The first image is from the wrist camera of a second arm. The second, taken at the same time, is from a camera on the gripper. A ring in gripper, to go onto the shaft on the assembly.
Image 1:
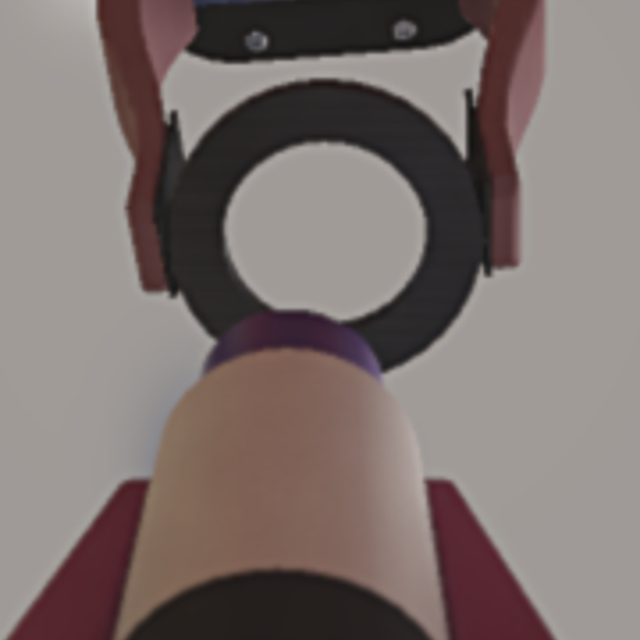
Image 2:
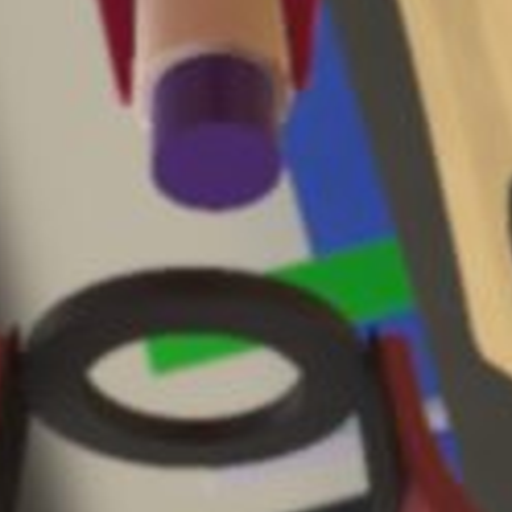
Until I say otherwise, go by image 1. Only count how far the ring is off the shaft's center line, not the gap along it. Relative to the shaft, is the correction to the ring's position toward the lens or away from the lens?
Away from the lens
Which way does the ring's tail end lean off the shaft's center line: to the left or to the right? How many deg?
Right, 1 degree
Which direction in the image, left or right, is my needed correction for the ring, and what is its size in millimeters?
Left, 4.5 mm
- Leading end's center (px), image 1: (325, 241)
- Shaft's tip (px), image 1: (291, 394)
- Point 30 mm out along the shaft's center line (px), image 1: (294, 299)
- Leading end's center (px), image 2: (194, 365)
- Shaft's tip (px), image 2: (217, 169)
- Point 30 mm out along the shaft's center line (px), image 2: (224, 313)
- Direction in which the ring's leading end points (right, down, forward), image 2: [0.00, -0.77, 0.64]
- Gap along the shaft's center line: 42.0 mm
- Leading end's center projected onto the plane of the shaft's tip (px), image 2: (188, 153)
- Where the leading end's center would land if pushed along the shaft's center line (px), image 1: (328, 360)
